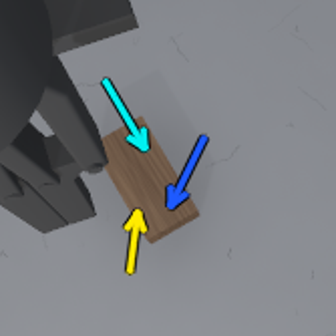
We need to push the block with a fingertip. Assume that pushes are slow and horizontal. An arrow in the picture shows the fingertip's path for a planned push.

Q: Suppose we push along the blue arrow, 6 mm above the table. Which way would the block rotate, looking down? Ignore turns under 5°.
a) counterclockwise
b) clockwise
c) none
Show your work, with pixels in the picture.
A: The push goes from (203, 138) to (170, 205).
In the picture, it goes mostly down.
The center of mass is at (146, 180).
The push's line passes right of the center of mass.
Pushing down, right of the center of mass, turns it clockwise.
Answer: b
